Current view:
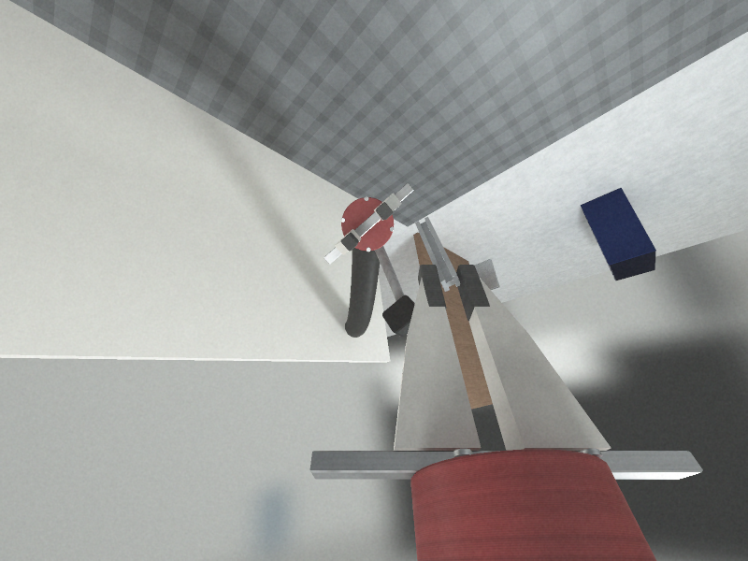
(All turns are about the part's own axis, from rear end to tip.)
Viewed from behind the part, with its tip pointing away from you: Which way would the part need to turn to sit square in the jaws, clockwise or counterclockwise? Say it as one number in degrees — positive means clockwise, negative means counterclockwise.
27

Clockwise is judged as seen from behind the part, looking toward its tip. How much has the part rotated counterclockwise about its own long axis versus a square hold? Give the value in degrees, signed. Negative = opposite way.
27

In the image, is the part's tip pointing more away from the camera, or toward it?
away
